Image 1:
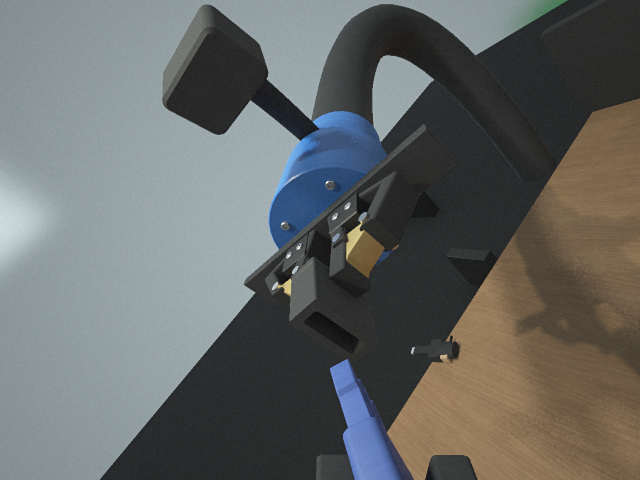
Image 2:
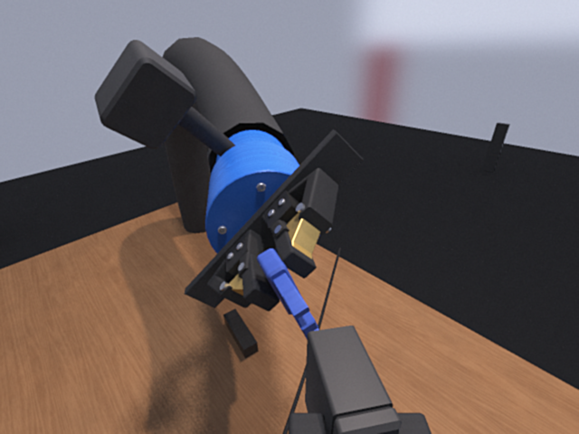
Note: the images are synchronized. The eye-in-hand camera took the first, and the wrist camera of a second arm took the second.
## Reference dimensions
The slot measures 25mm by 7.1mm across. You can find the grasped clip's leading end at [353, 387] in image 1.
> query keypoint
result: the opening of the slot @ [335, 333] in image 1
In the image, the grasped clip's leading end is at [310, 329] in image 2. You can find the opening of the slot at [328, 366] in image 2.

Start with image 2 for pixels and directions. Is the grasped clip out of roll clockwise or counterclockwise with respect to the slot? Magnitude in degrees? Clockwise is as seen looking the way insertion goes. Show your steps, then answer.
Across its tip, its midline runs from [303, 333] to [317, 324]
Matched to the slot, that would run from [302, 331] to [317, 326]
So it's rolled about 22° clockwise
Answer: 22° clockwise

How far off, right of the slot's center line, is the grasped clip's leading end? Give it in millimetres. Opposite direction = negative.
-1.7

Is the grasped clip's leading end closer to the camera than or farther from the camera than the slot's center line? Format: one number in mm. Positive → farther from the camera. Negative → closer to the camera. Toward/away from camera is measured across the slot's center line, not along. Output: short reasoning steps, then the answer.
Image 2: tip at [310, 329], slot at [328, 366]
Image 1: tip at [353, 387], slot at [335, 333]
Let g be the gap along the axis, d the offset away from image 2's camera, and s the offset to the right in image 2
s ≈ -1.7 mm
In image 2 it looks 13.7 mm out along the axis: 0.82 g - 0.57 d - 0.01 s = 13.7
In image 1 it looks 16.2 mm out along the axis: 0.71 g + 0.64 d + 0.3 s = 16.2
Solving: g = 19.7 mm, d = 4.3 mm
Answer: 4.3

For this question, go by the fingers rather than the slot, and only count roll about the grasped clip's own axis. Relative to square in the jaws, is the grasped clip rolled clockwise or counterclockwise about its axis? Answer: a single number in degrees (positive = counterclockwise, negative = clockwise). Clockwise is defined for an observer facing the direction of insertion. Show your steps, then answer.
Across its tip, its midline runs from [303, 333] to [317, 324]
Square in the fingers, that would run from [305, 335] to [315, 322]
So it's rolled about 26° counterclockwise
Answer: 26

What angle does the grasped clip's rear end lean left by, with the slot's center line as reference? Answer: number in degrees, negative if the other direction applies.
11
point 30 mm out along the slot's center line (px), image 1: [345, 414]
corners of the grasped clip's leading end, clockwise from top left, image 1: [329, 368], [348, 358], [375, 404], [357, 413]
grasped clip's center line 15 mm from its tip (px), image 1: [369, 430]
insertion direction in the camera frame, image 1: [-0.05, -0.49, 0.87]
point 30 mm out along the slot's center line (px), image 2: [305, 300]
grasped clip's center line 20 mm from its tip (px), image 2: [289, 295]
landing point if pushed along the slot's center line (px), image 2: [325, 376]
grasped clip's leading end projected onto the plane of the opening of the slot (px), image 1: [345, 339]

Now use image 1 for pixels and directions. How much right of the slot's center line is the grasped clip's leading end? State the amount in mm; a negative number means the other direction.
3.3

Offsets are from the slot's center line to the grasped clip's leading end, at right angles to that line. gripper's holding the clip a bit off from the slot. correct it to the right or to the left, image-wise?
to the left
